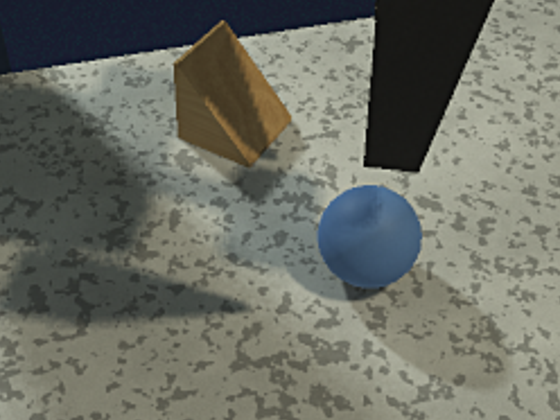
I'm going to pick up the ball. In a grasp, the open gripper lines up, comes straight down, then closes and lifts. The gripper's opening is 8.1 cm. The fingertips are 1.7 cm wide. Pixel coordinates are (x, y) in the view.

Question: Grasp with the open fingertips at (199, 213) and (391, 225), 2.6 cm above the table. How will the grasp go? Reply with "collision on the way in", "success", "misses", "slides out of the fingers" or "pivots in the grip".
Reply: collision on the way in
